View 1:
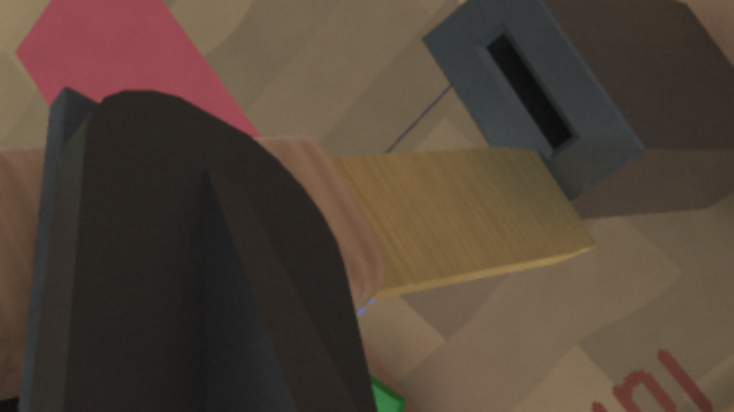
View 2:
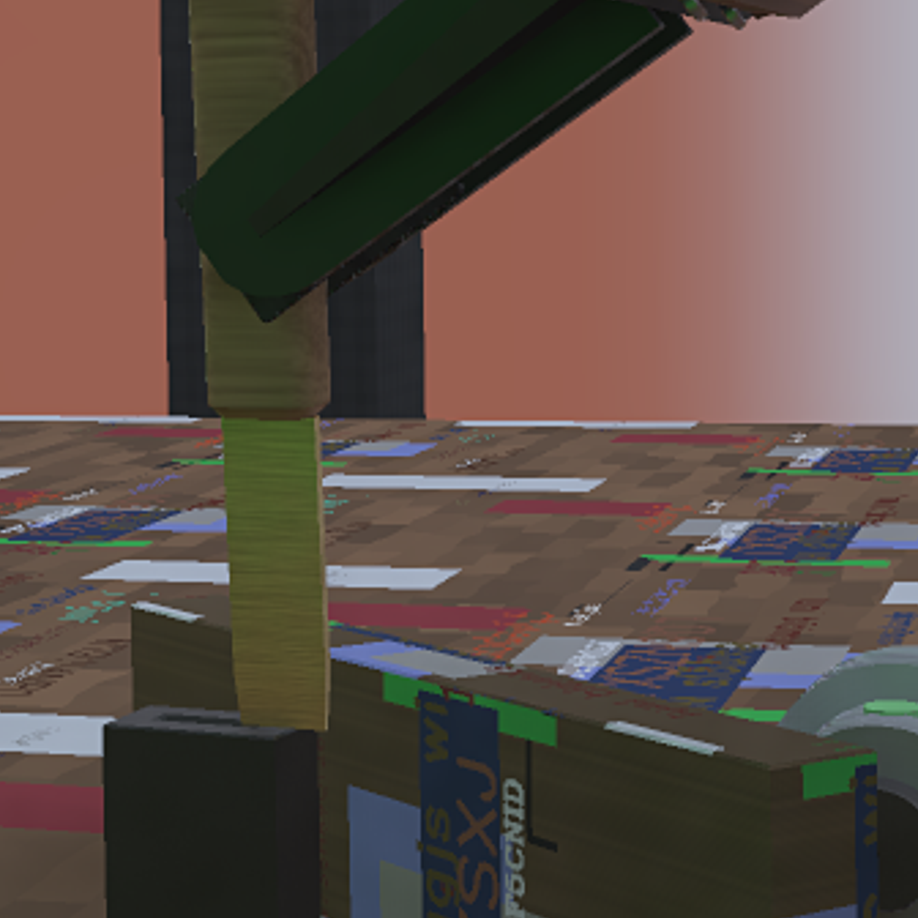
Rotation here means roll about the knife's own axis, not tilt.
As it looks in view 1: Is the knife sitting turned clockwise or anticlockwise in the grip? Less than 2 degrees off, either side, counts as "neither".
Clockwise
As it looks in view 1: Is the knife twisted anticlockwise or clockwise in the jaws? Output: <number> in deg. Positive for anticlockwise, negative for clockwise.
-6
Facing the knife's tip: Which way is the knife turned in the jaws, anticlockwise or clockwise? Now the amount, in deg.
Anticlockwise, 6 degrees
